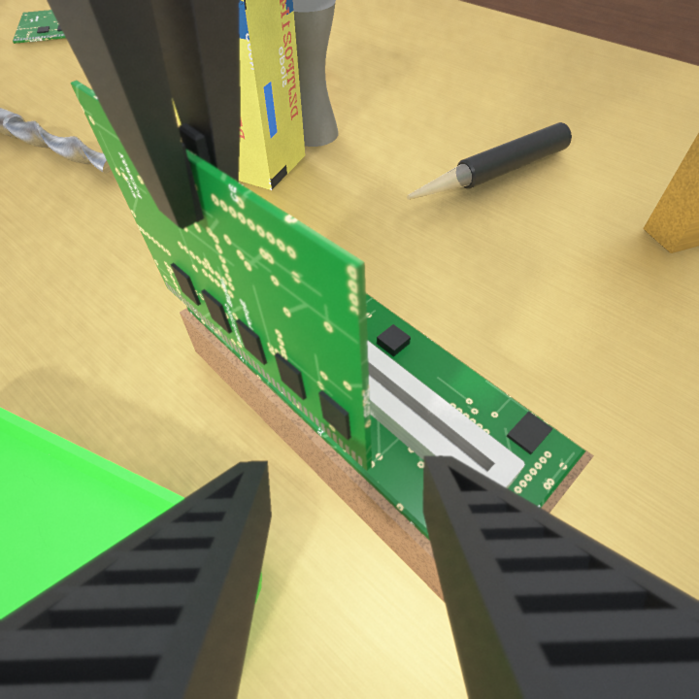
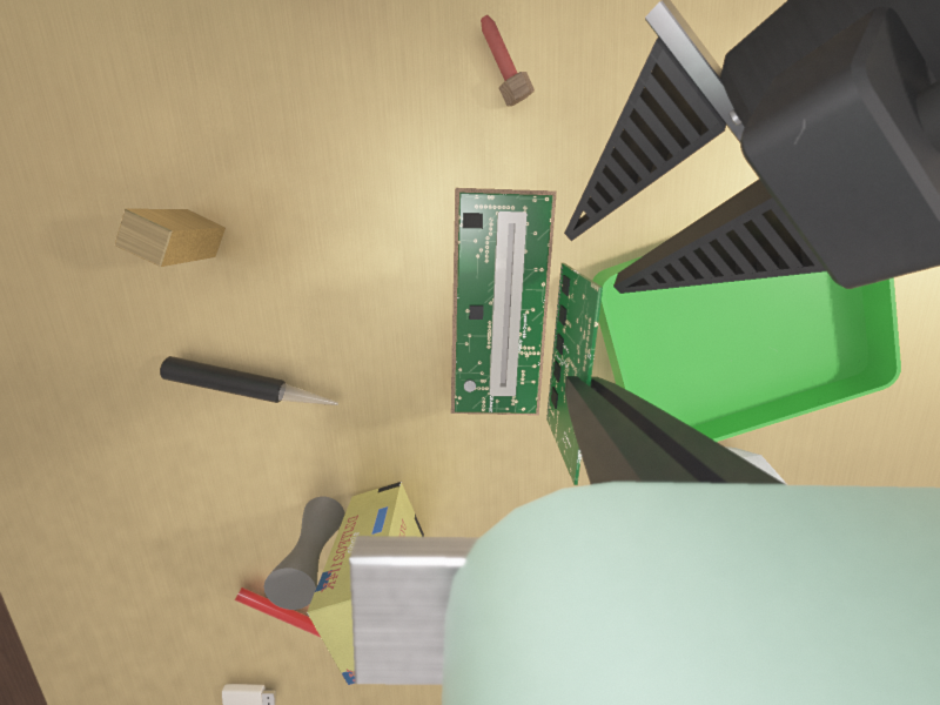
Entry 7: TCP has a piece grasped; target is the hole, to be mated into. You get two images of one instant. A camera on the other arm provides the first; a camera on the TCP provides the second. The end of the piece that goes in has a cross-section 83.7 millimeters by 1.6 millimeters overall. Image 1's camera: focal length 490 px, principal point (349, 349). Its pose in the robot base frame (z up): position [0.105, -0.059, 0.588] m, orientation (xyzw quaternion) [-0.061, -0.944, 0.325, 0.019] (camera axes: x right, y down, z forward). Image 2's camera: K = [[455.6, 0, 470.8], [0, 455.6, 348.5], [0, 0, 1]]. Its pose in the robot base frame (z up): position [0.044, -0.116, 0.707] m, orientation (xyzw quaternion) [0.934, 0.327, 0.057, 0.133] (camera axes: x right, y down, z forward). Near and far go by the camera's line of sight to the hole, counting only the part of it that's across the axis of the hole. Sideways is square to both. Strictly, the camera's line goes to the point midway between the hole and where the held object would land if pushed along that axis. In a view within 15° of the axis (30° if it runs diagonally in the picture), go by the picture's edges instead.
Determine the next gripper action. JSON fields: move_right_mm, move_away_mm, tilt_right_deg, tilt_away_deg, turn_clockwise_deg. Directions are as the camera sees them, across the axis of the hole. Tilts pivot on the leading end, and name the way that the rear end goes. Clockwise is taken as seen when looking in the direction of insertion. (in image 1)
{"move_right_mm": 29.3, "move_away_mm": 1.3, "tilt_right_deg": 3, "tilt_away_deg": -1, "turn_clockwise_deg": 0}
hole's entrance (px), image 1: (364, 365)
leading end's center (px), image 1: (254, 364)
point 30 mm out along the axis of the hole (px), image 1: (367, 288)
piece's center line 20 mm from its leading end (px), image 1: (236, 311)
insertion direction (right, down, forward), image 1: [0.00, 0.61, 0.79]
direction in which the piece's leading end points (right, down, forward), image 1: [0.05, 0.63, 0.78]
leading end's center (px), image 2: (554, 345)
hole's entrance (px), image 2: (507, 309)
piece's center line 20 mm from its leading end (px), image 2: (563, 359)
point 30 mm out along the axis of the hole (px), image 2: (513, 322)
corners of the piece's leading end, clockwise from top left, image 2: (560, 266), (564, 266), (549, 415), (546, 415)
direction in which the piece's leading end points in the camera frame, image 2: [-0.04, -0.33, 0.94]
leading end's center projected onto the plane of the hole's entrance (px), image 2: (551, 341)
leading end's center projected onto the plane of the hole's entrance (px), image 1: (258, 380)
